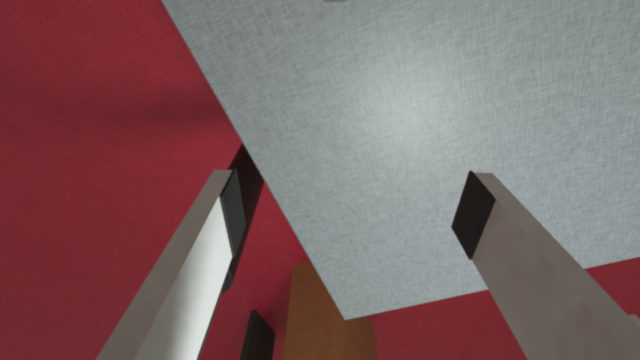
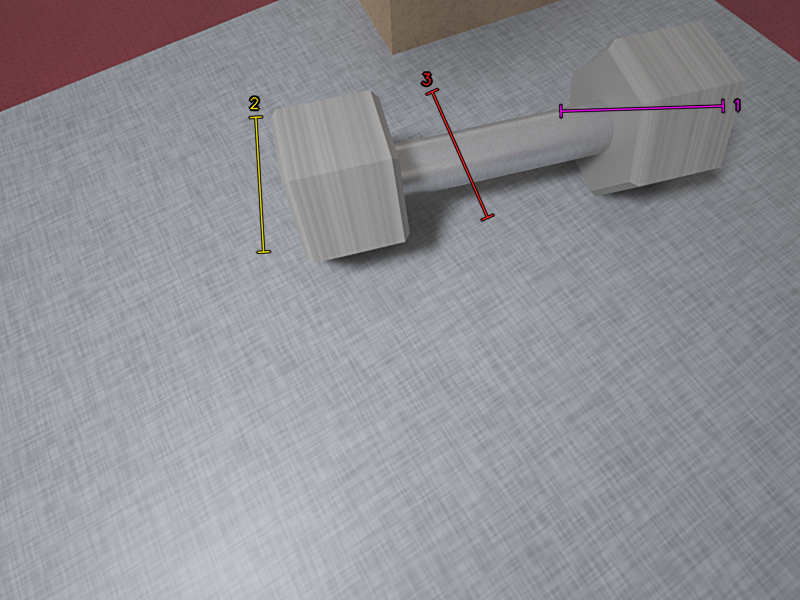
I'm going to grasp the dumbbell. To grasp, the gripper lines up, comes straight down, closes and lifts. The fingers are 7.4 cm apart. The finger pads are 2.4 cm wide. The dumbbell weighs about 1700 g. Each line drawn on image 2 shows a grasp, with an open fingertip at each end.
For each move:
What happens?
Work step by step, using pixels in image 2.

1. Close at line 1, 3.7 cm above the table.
Open fingertips: (560, 111) and (723, 105)
Way in: a finger hits the dumbbell at (566, 116).
Answer: A finger hits the dumbbell on the way in.
